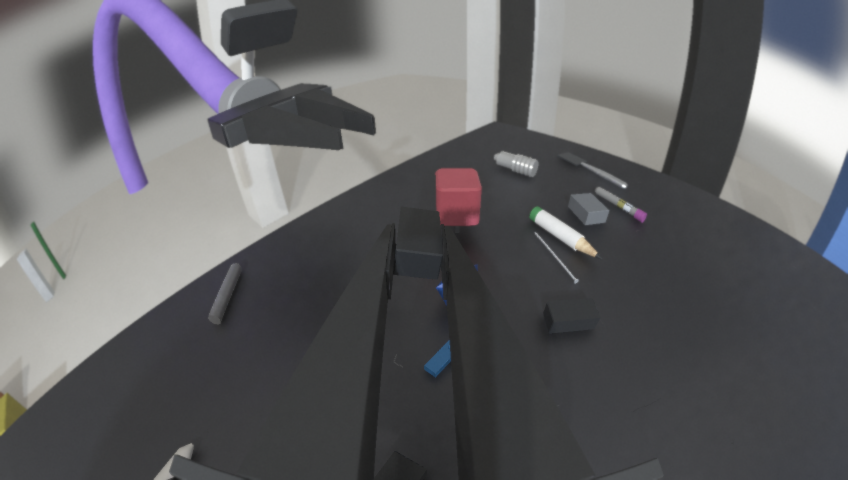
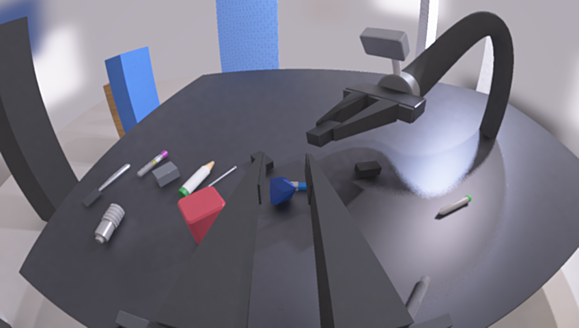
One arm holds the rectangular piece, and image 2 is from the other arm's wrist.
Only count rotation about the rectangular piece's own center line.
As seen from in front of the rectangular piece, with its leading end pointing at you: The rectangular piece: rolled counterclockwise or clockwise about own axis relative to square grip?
Counterclockwise
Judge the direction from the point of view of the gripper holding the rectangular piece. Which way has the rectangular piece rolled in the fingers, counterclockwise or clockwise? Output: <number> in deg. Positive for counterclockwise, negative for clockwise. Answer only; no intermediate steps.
-7
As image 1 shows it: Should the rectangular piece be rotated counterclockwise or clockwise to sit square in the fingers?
Counterclockwise
